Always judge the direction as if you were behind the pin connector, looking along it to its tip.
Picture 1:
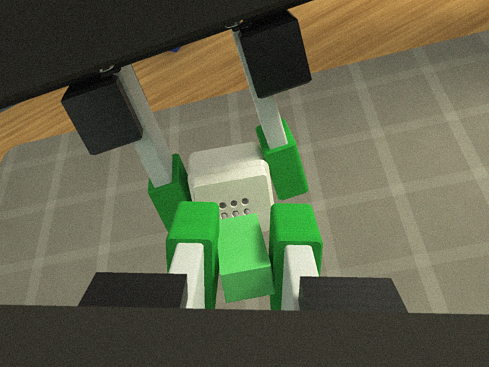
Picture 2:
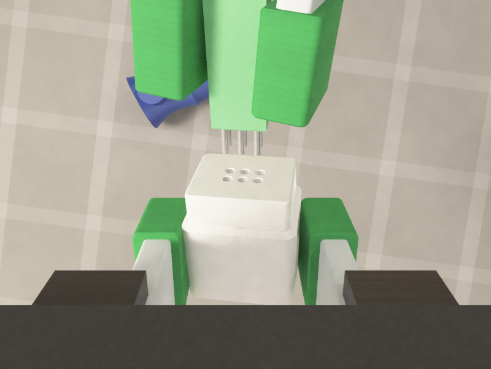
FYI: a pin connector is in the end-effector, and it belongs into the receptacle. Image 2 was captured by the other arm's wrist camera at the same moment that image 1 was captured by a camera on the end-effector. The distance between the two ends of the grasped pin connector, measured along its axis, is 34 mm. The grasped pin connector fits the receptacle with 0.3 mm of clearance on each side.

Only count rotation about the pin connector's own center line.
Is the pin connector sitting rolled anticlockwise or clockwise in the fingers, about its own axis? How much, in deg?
10° anticlockwise
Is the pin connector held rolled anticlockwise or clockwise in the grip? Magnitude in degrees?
10° anticlockwise
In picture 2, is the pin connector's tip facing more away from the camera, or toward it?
away
